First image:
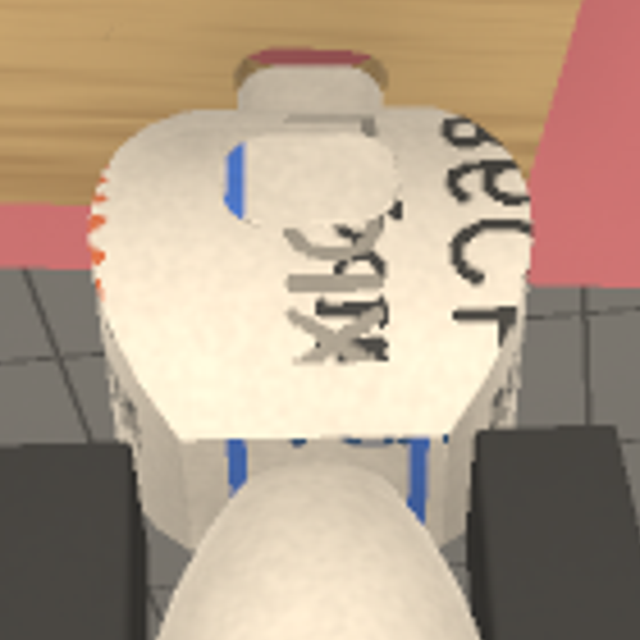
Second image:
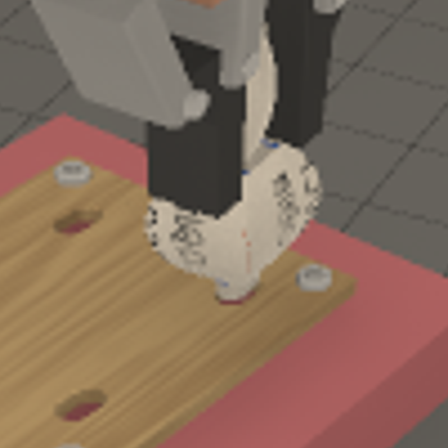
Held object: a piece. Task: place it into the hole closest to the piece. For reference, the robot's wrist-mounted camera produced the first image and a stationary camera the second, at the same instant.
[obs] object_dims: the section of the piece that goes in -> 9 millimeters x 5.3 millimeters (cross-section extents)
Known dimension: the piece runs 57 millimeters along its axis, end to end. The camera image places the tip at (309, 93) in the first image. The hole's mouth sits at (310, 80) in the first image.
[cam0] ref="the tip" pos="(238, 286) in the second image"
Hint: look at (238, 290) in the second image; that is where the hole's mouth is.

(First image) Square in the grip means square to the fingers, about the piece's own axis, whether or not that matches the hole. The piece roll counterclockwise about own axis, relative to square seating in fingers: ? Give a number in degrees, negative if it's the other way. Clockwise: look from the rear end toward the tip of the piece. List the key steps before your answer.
Across its tip, its midline runs from (241, 94) to (377, 92)
Square in the fingers, that would run from (241, 94) to (377, 92)
So it's rolled about 0°
So: 0
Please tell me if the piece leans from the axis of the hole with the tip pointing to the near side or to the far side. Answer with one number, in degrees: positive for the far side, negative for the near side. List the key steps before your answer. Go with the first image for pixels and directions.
Tip at (309, 93)
30 mm back along its center line: (315, 512)
If it were straight, that would be at (324, 526)
The difference has a component of 14.0 px to the near side
At about 8.65 px/mm, that's 14.0 / 8.65 = 1.6 mm
Its rear end leans asin(1.6 / 30) = 3° that way, so its tip points to the far side
So: 3
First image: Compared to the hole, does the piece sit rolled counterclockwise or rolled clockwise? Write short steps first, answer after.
Across its tip, its midline runs from (241, 94) to (377, 92)
Matched to the hole, that would run from (241, 89) to (376, 97)
So it's rolled about 7° counterclockwise
So: counterclockwise
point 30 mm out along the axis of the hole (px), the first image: (325, 510)
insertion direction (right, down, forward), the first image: [-0.03, -0.81, 0.59]
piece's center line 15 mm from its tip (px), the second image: (235, 218)
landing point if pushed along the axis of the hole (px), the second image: (237, 290)
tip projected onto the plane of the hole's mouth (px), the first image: (308, 81)
